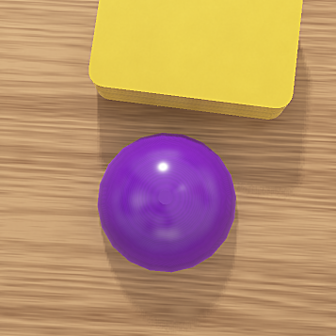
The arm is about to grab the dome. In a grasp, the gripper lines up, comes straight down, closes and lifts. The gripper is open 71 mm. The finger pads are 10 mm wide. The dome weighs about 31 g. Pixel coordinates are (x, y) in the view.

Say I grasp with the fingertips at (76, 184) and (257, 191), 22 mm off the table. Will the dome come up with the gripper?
No.
